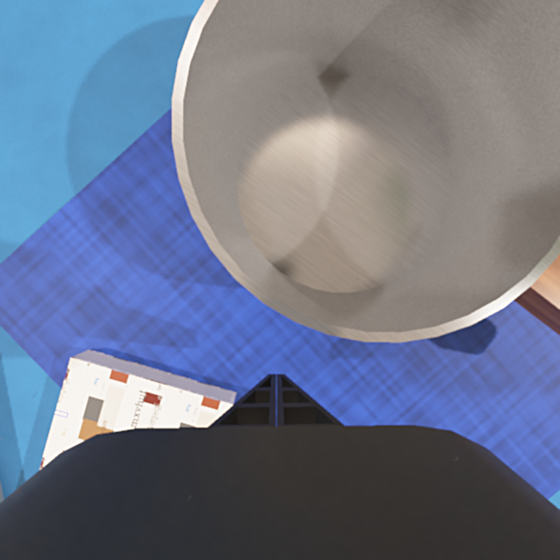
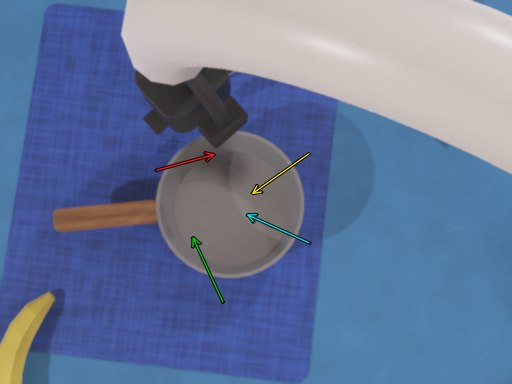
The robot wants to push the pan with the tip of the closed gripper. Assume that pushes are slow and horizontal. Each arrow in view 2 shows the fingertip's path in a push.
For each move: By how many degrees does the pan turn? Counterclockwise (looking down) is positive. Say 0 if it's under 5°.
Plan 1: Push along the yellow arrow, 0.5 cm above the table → 0
